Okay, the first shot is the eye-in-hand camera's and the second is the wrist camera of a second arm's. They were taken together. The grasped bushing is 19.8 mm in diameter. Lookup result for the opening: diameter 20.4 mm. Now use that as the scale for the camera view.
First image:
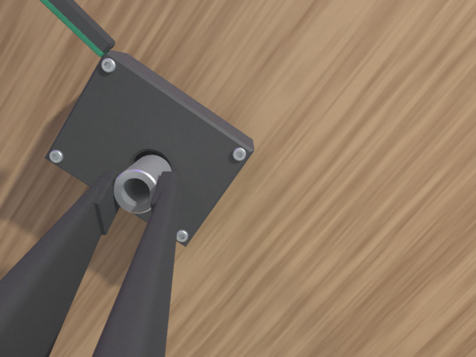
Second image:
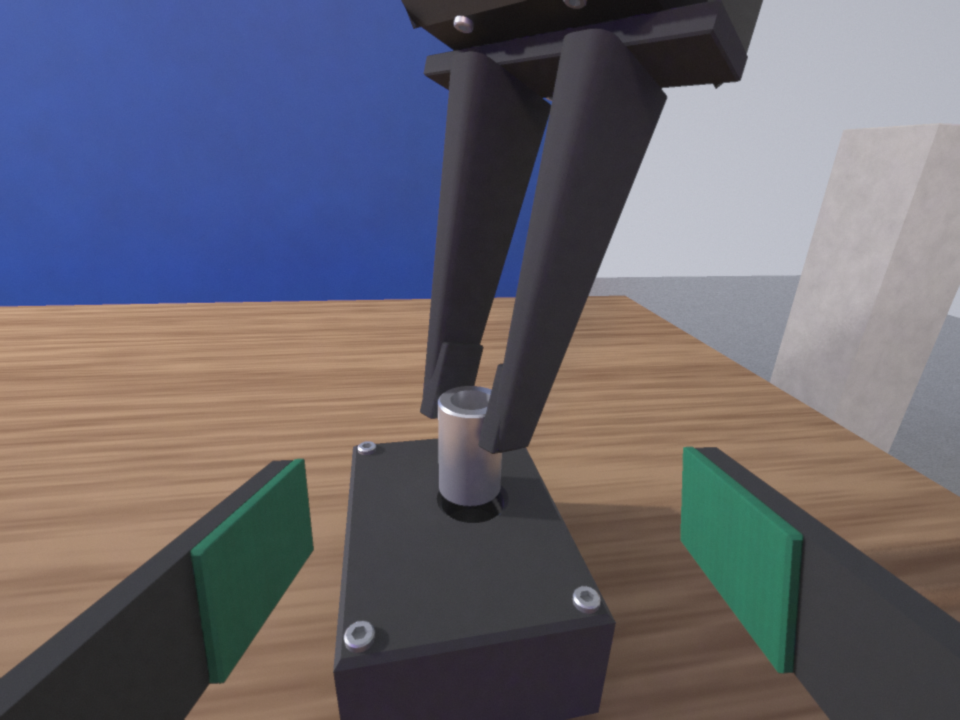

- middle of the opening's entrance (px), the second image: (472, 497)
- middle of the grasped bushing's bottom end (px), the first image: (152, 174)
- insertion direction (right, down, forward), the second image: [-0.03, 0.92, 0.39]
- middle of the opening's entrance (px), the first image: (149, 170)
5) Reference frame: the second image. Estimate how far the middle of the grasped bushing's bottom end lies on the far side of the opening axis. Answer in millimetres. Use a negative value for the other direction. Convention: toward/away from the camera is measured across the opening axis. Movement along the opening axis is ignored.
2.2
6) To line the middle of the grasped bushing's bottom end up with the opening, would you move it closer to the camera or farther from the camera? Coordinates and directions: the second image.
closer
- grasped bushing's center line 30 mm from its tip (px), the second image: (471, 402)
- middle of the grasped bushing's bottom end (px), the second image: (469, 485)
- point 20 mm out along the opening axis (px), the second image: (473, 444)
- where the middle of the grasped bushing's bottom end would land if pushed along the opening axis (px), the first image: (154, 172)
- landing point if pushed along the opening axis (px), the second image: (469, 493)
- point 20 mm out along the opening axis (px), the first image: (139, 181)
